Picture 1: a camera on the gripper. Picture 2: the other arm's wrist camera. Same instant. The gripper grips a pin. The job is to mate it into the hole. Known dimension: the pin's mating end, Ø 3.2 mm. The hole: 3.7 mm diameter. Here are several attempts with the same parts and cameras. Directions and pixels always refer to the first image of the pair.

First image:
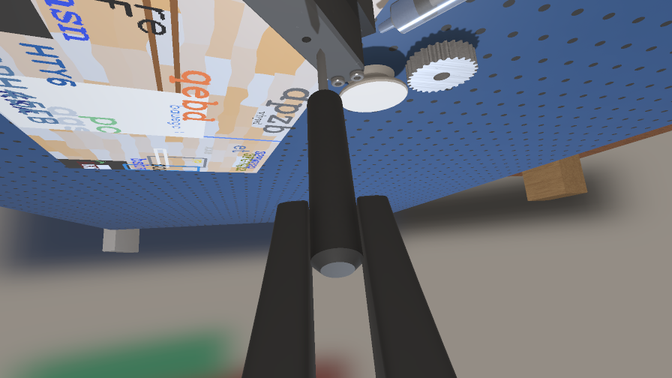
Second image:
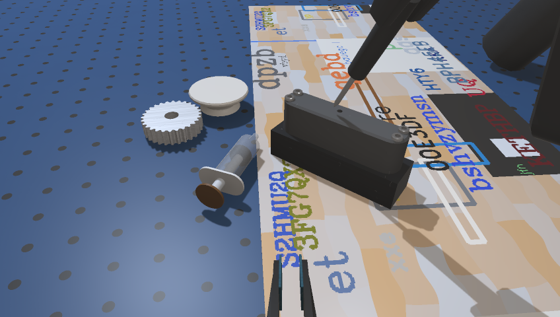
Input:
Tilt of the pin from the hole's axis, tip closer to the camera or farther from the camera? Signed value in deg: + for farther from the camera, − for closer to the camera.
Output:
29

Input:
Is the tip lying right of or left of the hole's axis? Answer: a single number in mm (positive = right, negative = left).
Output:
5.1

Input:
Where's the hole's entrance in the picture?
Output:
[306, 39]

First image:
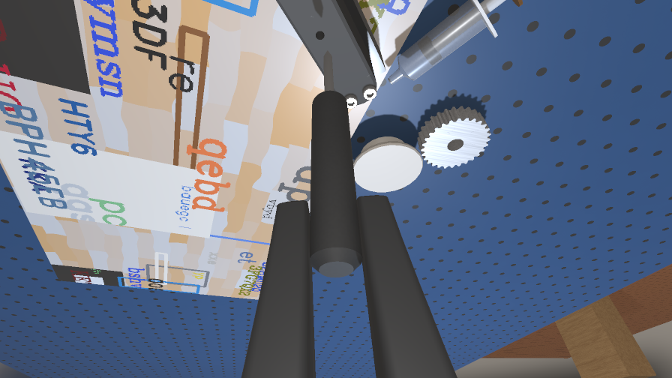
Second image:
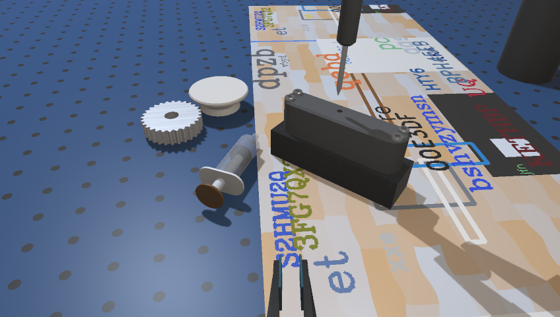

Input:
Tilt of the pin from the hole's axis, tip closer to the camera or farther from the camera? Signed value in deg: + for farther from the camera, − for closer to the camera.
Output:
0

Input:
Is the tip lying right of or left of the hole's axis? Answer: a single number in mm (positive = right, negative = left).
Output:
2.5

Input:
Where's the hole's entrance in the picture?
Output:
[320, 35]

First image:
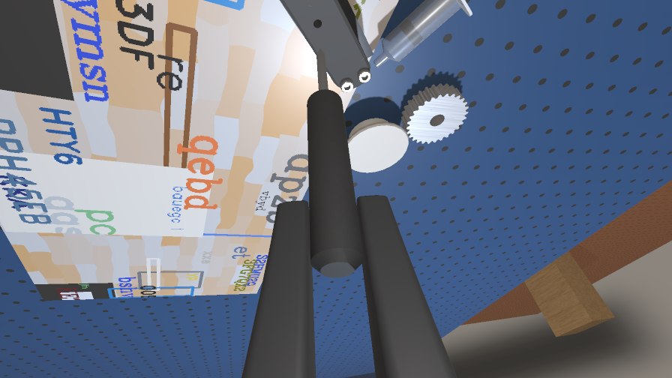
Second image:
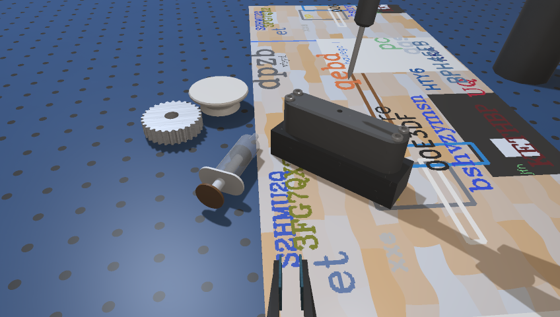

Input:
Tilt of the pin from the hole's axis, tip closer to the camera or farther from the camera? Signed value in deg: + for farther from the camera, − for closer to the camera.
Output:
3

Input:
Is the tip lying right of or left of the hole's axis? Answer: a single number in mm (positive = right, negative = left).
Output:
-2.2

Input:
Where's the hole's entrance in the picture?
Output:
[317, 23]
